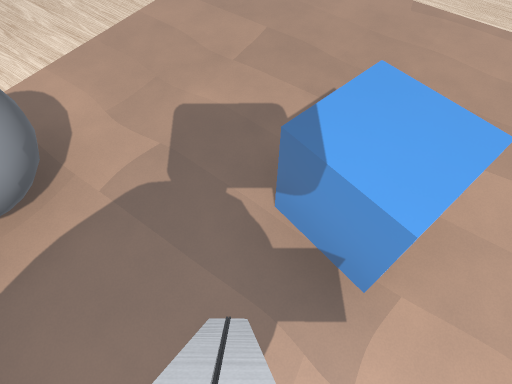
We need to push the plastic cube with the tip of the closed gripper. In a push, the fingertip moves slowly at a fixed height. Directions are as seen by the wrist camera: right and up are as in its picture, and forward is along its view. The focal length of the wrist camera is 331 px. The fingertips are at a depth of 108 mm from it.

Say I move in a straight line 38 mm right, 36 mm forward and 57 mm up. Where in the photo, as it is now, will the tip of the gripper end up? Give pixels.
(322, 162)

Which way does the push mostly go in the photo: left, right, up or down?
up

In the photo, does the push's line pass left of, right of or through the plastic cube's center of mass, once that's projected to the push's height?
Left of it

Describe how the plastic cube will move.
It slides, and turns clockwise by about 20° (seen from above).
